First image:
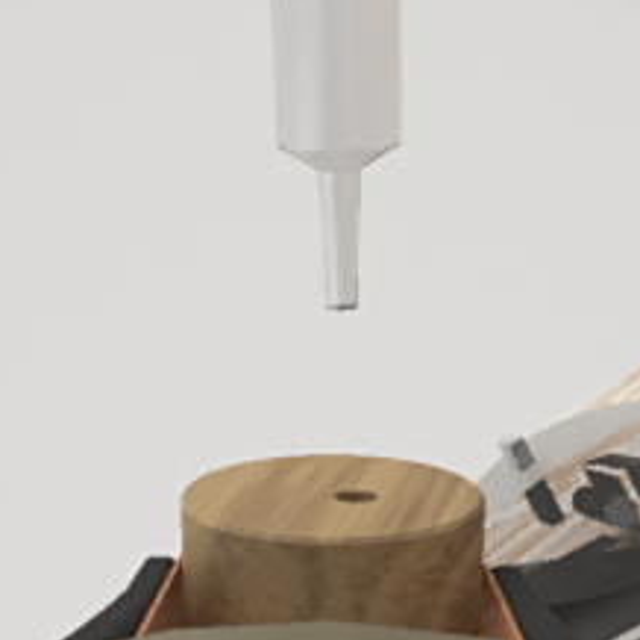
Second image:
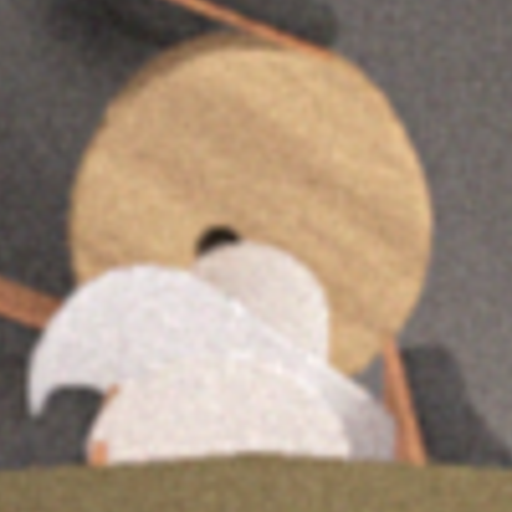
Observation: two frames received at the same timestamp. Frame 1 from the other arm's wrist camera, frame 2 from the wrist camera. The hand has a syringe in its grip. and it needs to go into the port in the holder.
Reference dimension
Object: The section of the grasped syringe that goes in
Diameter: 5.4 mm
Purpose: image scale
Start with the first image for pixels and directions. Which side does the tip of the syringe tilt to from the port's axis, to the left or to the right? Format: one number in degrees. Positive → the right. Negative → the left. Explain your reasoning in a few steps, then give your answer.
Tip at (341, 307)
30 mm back along its center line: (336, 63)
If it were straight, that would be at (343, 63)
The difference has a component of 7.0 px to the left
At about 7.99 px/mm, that's 7.0 / 7.99 = 0.9 mm
Its back end leans asin(0.9 / 30) = 2° that way, so its tip points to the right
=> 2
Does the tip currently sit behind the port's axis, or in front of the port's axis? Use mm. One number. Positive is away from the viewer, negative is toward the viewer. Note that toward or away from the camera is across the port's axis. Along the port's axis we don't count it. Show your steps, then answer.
Tip at (341, 307), port at (356, 496)
Gap along the axis ≈ 25.2 mm
Pushed straight in, it lands at (340, 489)
Its miss has a component of 6.9 px away from the viewer
Scale that way ≈ 2.0 px/mm
Offset = 6.9 / 2.0 = 3.4 mm
=> 3.4
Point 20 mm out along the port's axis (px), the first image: (357, 351)
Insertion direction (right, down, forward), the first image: [0.00, 0.93, 0.36]
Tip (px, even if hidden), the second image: (253, 290)
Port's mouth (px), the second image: (220, 250)
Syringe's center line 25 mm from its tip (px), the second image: (245, 333)
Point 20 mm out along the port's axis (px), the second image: (217, 285)
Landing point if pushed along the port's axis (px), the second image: (254, 245)
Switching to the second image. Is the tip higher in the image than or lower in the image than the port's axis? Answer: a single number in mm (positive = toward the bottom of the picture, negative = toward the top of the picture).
-0.6
